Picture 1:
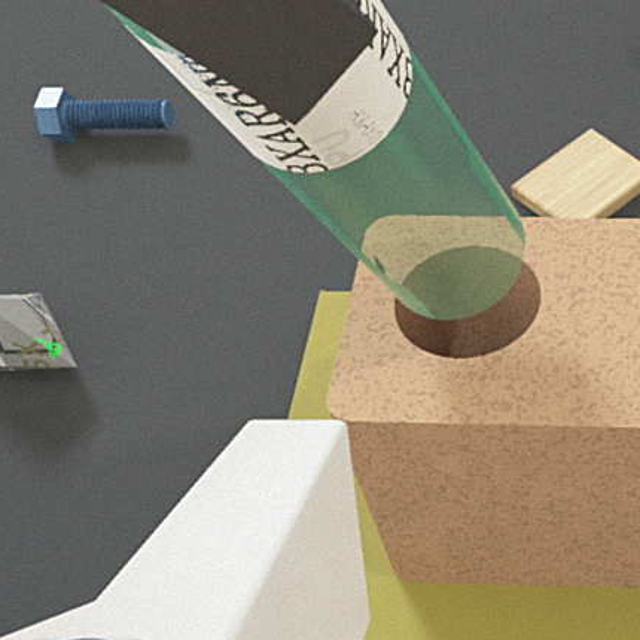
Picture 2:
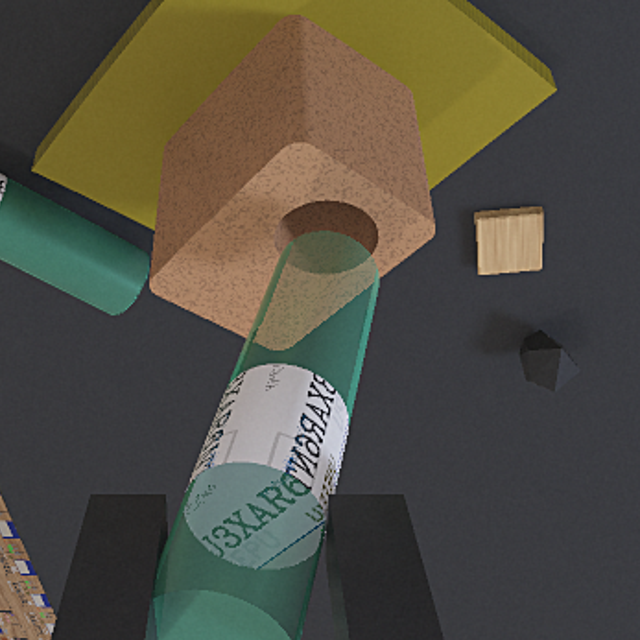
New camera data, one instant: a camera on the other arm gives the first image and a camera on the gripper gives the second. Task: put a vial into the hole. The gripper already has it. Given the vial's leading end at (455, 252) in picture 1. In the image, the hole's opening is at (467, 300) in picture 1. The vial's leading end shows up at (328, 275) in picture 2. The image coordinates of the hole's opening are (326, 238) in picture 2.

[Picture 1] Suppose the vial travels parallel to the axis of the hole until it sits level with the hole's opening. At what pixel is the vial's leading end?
(467, 300)

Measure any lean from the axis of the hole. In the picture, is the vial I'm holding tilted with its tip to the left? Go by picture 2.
No

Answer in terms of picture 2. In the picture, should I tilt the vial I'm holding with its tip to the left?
Yes

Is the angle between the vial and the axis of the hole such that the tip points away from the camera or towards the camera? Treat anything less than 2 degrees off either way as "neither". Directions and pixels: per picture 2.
away

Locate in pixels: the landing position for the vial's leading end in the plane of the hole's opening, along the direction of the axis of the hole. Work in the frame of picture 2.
(326, 238)

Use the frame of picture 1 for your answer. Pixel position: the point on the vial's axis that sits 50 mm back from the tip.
(345, 115)

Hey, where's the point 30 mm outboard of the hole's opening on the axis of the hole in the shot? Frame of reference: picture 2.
(330, 328)

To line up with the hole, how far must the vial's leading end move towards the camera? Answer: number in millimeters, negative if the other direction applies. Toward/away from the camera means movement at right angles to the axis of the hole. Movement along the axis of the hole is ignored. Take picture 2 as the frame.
-0.1

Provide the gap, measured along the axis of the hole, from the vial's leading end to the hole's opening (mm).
13.0 mm

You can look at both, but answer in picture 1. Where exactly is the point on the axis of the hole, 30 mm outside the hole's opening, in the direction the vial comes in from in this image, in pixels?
(440, 182)

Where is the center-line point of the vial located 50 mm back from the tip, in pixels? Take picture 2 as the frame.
(292, 391)
